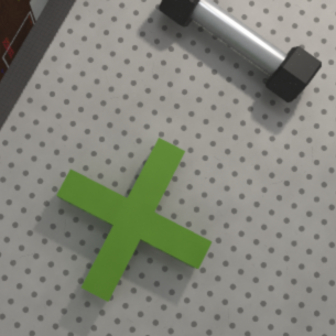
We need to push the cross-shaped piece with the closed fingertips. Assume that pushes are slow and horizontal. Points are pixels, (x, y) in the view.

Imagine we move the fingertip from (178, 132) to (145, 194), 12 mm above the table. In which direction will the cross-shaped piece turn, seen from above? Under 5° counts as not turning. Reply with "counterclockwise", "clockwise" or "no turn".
no turn

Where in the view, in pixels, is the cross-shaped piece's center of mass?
(133, 219)

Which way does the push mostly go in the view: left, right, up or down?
down
